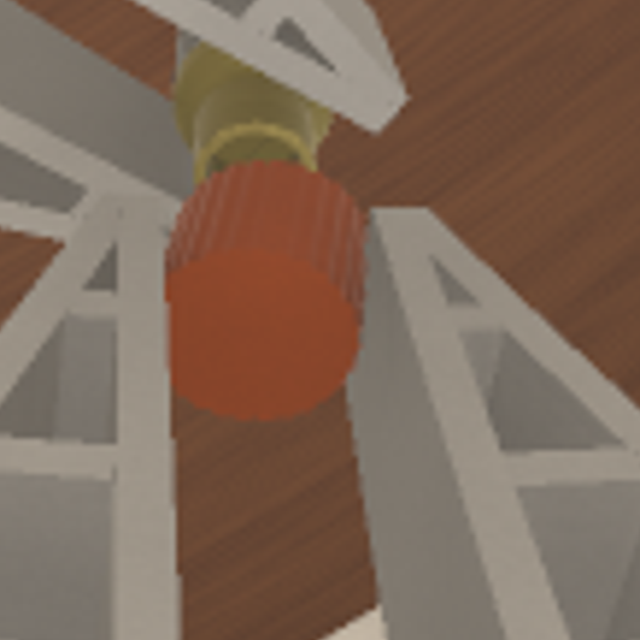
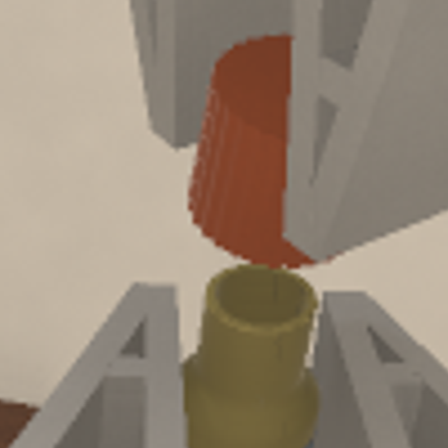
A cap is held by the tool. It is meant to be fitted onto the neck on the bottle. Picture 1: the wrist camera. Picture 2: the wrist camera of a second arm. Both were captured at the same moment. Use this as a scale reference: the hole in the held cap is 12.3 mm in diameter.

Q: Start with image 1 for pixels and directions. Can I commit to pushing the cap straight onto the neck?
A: No. Swing the cap's back end 7.2° to the right, pivoting on its leading end. Shift the cap 1.3 mm to the left and 1.4 mm toward the viewer. Then slide it straight on.
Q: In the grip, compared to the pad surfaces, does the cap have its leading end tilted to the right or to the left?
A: Right
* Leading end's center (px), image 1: [271, 243]
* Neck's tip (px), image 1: [255, 176]
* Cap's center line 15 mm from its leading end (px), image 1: [250, 337]
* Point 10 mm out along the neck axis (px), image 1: [256, 232]
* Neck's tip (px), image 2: [261, 295]
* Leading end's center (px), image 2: [274, 208]
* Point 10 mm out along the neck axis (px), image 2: [273, 217]
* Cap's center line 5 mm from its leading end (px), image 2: [284, 170]
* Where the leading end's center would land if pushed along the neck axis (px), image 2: [263, 284]
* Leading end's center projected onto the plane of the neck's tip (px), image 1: [269, 188]
